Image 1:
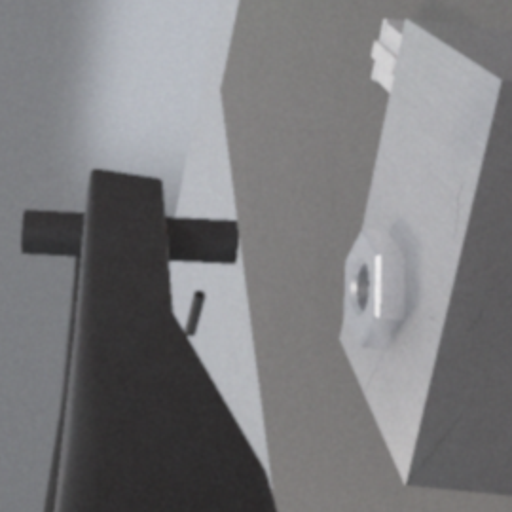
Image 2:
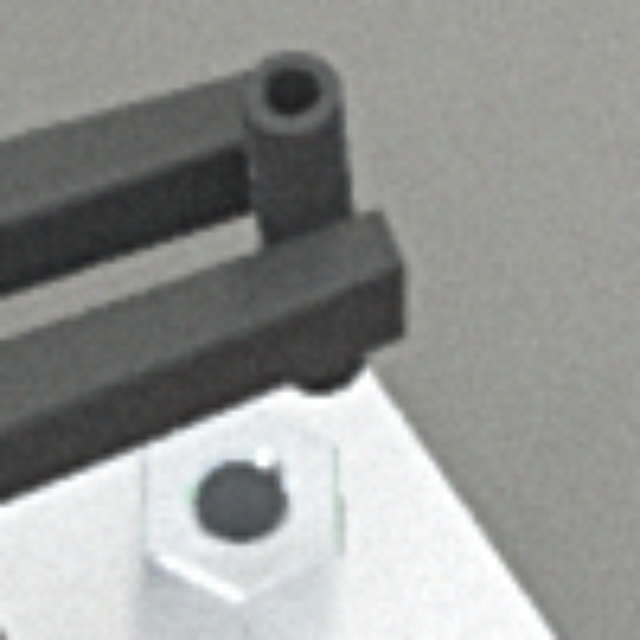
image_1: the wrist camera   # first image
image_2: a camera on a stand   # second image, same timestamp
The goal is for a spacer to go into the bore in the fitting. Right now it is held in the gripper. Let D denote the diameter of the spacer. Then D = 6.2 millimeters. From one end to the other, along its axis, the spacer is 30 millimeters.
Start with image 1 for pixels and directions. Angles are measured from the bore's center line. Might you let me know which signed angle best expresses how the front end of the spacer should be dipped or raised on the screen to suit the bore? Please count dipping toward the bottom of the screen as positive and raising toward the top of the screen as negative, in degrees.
+3°
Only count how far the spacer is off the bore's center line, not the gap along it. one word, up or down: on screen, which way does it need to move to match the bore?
down
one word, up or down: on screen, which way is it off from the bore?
up
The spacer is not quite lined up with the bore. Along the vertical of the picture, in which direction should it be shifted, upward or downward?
Downward
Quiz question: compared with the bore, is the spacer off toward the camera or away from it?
Away from it
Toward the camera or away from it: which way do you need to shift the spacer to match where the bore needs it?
Toward
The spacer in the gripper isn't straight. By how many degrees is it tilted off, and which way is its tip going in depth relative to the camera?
2°, tip toward the camera
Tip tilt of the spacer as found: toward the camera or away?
As found, the tip is tilted 2° toward the camera.
